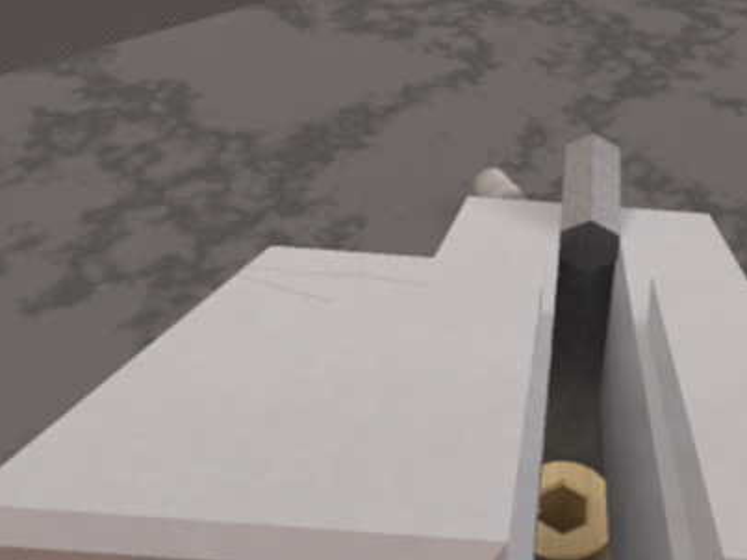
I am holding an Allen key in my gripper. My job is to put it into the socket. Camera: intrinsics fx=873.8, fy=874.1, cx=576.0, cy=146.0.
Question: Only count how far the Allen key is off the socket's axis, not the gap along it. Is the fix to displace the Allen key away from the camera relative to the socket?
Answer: No
